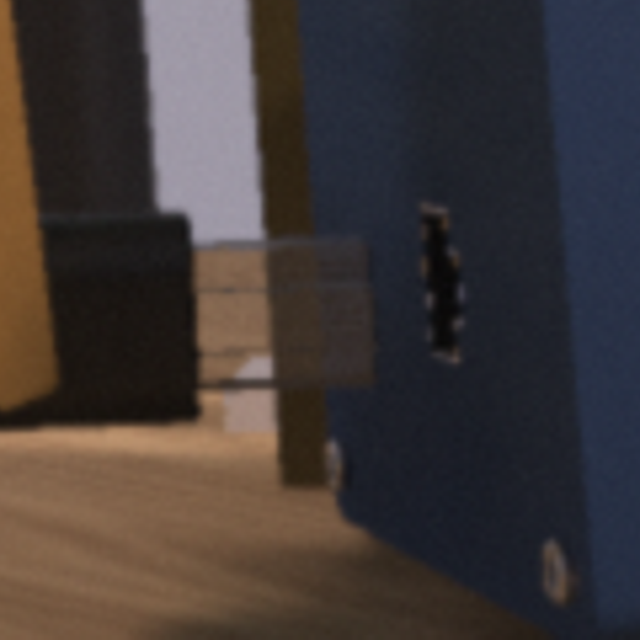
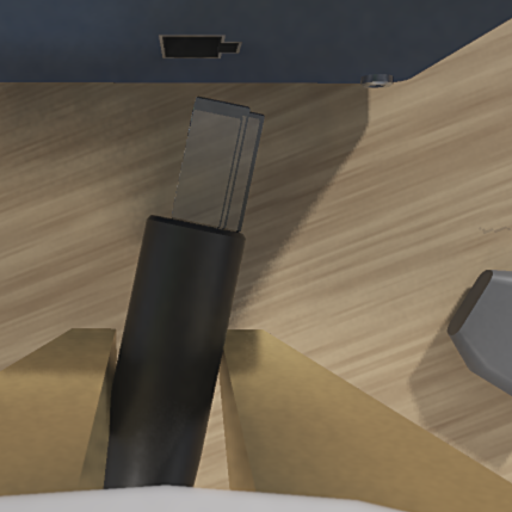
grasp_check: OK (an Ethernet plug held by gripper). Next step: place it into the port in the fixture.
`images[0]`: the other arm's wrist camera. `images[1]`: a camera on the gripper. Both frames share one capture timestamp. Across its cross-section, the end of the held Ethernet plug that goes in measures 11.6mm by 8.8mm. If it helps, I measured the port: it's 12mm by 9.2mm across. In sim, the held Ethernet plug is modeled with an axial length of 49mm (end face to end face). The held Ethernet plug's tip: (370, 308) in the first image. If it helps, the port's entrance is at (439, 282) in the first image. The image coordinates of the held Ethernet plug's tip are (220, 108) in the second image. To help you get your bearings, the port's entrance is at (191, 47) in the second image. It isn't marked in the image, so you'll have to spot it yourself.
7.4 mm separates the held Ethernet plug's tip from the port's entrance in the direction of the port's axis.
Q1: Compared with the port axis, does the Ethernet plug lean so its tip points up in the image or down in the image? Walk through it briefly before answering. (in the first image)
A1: Tip at (370, 308)
20 mm back along its center line: (137, 318)
If it were straight, that would be at (142, 325)
The difference has a component of 7.1 px up in the image
At about 12.29 px/mm, that's 7.1 / 12.29 = 0.6 mm
Its rear end leans asin(0.6 / 20) = 2° that way, so its tip points down in the image
So: Down
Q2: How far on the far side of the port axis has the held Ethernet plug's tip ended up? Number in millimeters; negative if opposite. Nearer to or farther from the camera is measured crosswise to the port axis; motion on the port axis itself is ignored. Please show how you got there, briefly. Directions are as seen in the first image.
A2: The first image: tip at (370, 308), port at (439, 282)
The second image: tip at (220, 108), port at (191, 47)
Let g be the gap along the axis, d the offset away from the first image's camera, and s the offset downward in the first image
s ≈ 1.8 mm
In the first image it looks 6.1 mm out along the axis: 0.96 g + 0.29 d = 6.1
In the second image it looks 3.7 mm across the axis (right is positive): -1.0 d + 0.09 s = 3.7
Solving: g = 7.4 mm, d = -3.5 mm
So: -3.5
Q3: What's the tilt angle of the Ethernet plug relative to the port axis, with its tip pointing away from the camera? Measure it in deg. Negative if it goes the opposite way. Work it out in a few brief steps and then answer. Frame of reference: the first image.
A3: If it were straight, the Ethernet plug would be seen about 74° from end-on
It's seen about 86° from end-on
Its rear end leans 86 - 74 = 12° away from the camera, so its tip points towards the camera
So: -12
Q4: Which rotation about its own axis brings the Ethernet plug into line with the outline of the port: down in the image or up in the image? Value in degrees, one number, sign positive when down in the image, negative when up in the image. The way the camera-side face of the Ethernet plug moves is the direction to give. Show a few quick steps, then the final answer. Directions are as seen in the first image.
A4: Across its tip, its midline runs from (366, 239) to (375, 379)
Matched to the port, that would run from (366, 238) to (375, 379)
So it's rolled about 2° down in the image
So: -2
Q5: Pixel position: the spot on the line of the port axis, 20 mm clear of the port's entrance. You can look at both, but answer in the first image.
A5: (216, 298)
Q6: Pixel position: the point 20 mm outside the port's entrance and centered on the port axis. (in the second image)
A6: (190, 207)
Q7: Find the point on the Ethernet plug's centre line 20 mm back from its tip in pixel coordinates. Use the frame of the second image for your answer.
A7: (188, 262)
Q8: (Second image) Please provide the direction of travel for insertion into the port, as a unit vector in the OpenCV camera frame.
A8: [0.01, -1.00, 0.00]
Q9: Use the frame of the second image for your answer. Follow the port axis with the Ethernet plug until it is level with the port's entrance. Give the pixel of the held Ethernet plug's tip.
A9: (220, 49)
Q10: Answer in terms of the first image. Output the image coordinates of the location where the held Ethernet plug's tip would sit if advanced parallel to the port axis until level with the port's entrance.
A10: (453, 303)
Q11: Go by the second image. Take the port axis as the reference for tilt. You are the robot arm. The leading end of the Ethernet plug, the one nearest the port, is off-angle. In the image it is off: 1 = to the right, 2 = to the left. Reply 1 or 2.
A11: 1
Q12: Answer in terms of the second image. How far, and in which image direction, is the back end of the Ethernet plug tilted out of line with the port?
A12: 11° to the left
